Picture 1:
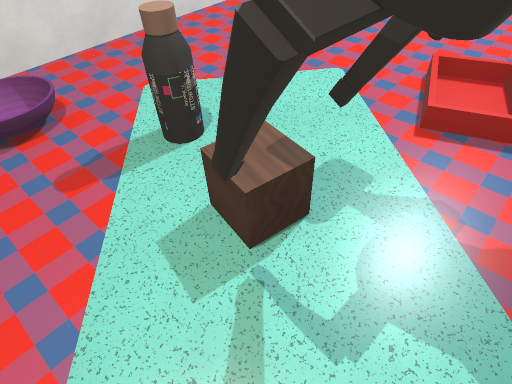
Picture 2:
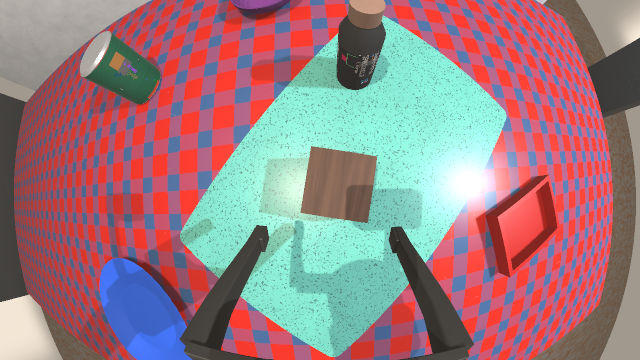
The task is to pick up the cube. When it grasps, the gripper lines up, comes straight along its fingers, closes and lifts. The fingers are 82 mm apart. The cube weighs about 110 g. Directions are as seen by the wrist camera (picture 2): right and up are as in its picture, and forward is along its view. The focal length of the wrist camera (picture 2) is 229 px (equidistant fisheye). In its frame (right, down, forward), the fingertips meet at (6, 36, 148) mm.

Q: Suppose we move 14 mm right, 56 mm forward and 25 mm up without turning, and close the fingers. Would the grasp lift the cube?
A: Yes

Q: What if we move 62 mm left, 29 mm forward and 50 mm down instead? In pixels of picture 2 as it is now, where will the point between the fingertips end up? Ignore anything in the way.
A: (254, 280)

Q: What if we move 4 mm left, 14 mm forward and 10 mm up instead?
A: (323, 215)

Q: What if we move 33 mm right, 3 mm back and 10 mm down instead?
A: (377, 248)

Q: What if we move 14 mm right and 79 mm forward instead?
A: (339, 215)
